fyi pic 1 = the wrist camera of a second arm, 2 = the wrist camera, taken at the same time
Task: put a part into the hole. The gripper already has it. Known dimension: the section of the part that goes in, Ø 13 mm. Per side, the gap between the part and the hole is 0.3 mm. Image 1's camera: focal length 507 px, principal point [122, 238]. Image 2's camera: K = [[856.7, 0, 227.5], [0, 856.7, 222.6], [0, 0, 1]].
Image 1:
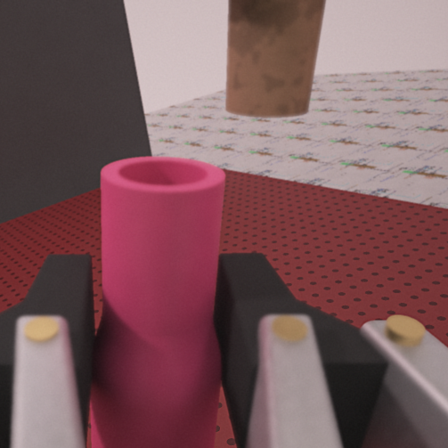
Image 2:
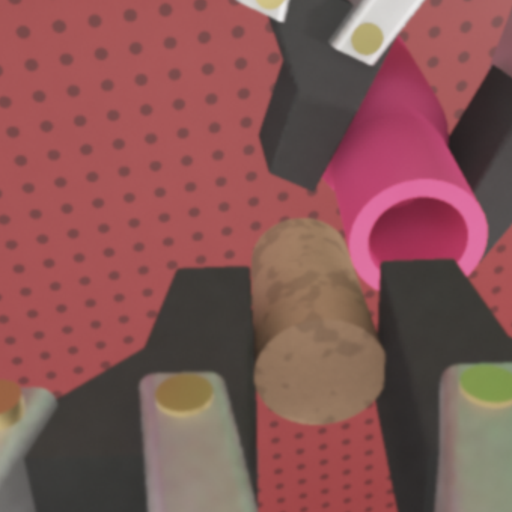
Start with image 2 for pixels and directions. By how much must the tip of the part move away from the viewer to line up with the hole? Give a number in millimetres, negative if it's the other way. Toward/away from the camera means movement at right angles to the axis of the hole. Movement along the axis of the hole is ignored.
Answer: 7
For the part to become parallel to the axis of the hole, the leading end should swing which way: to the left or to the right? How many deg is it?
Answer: Right, 1°
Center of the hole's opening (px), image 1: [162, 172]
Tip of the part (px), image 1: [266, 110]
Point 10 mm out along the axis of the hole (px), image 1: [165, 104]
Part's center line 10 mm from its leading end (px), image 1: [272, 40]
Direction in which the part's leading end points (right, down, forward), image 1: [0.02, 0.91, 0.41]
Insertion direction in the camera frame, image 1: [-0.01, 0.92, 0.40]
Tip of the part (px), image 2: [299, 260]
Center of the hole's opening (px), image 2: [418, 241]
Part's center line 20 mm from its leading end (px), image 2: [318, 359]
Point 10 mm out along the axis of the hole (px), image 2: [433, 280]
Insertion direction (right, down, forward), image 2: [0.00, -0.48, 0.88]
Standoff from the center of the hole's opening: 8 mm
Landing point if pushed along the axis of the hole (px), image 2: [295, 227]
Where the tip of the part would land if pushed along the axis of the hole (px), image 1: [259, 163]
